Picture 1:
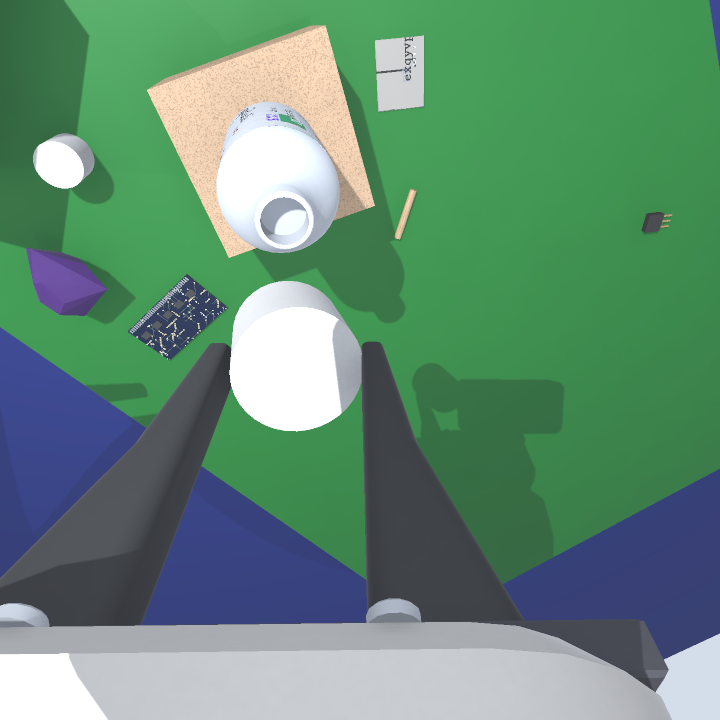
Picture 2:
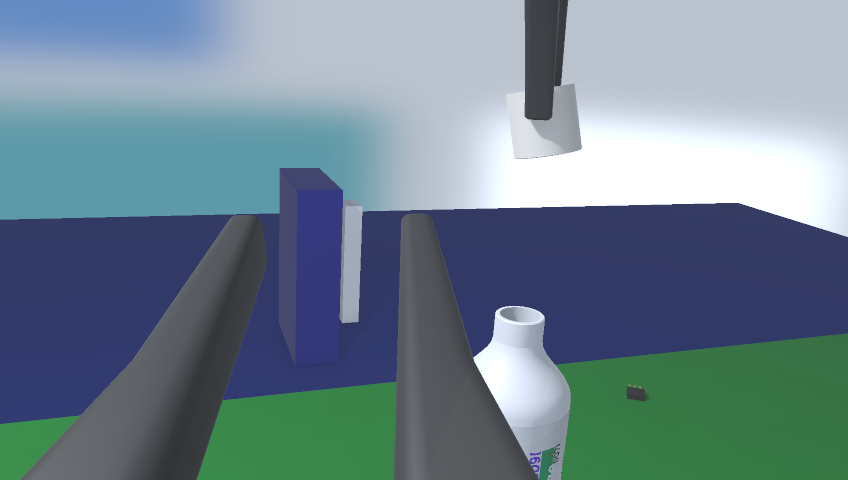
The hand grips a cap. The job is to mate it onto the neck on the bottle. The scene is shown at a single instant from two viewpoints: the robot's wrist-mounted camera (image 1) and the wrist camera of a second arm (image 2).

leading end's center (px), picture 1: [288, 334]
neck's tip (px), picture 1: [284, 221]
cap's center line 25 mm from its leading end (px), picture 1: [297, 367]
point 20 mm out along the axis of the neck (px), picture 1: [288, 239]
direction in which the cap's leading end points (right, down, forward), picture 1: [-0.21, -0.35, 0.91]
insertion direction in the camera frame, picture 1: [-0.18, -0.55, 0.81]
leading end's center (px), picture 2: [547, 153]
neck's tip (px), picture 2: [520, 314]
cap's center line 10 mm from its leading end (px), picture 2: [544, 130]
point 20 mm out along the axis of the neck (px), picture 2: [524, 274]
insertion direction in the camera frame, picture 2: [-0.06, 0.96, 0.27]
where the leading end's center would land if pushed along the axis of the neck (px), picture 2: [530, 319]
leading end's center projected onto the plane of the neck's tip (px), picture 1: [275, 235]
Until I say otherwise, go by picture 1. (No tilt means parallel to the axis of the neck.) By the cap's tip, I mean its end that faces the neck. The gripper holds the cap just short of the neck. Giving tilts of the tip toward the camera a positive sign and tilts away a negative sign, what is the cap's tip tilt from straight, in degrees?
-13°
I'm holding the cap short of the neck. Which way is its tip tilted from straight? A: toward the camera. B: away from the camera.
B
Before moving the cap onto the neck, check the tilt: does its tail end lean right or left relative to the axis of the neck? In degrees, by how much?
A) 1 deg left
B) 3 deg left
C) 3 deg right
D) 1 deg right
C
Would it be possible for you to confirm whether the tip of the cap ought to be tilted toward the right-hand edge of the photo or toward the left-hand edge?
It ought to be tilted toward the right-hand edge.
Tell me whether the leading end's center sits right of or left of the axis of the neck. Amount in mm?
left, 4 mm
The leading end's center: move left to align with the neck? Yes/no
no
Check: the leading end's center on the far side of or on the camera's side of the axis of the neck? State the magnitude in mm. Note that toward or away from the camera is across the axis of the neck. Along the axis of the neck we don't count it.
far side, 5 mm
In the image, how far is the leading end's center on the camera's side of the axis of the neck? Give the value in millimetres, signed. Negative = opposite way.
-5
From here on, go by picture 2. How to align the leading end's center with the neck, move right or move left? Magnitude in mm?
left, 5 mm
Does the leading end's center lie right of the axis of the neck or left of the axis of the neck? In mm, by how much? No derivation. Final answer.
right, 5 mm
